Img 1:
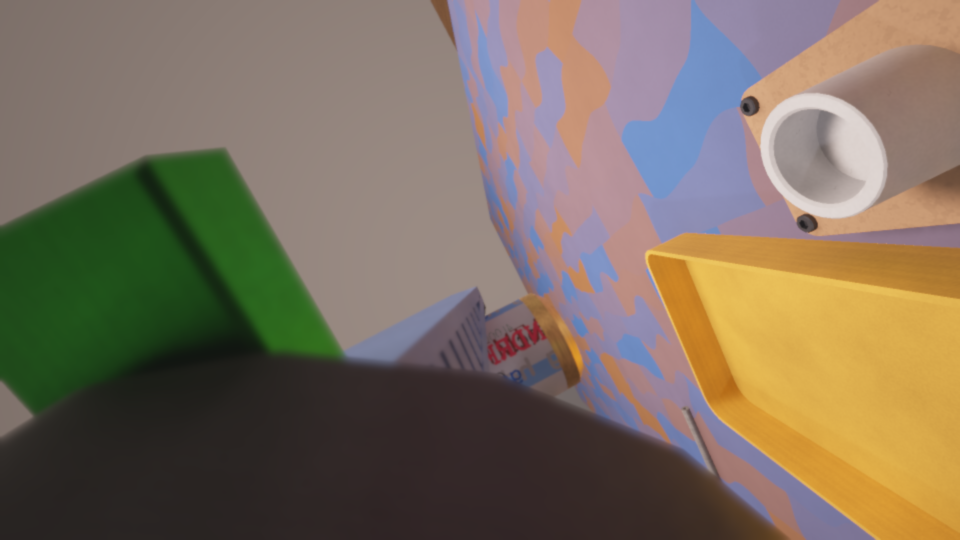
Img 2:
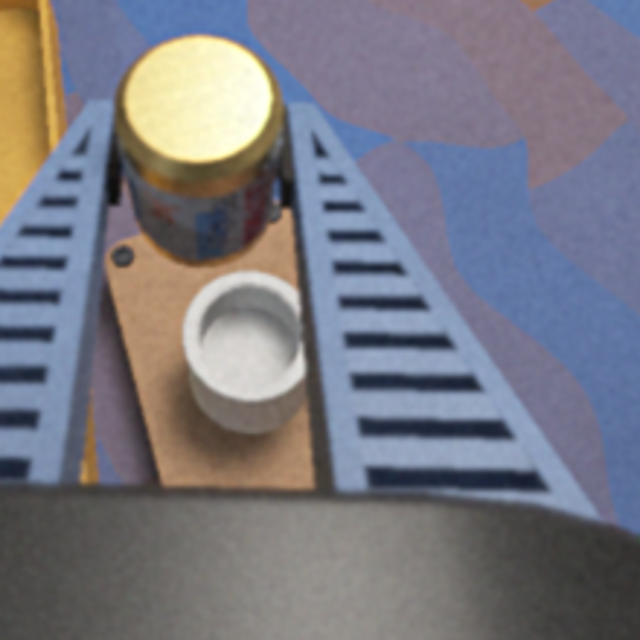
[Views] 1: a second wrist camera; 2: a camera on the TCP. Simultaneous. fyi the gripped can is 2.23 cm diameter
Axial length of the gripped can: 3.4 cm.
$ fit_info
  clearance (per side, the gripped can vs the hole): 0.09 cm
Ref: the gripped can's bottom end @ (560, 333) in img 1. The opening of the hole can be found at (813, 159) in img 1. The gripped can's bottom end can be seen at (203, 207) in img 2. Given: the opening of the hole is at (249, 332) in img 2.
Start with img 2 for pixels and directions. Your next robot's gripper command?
Tilt the gripped can's rear end 6° away from the camera, pivoting on its leading end. Shift the gripped can 7.6 mm right and 8.2 mm away from the camera. Then push it straight in.
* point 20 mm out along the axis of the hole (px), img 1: (737, 196)
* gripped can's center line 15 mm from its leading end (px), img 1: (501, 364)
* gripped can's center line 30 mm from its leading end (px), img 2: (198, 113)
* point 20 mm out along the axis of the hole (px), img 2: (248, 296)
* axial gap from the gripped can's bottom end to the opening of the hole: 73.0 mm
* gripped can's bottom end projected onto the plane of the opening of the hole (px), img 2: (218, 368)
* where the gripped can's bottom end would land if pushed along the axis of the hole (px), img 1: (853, 190)
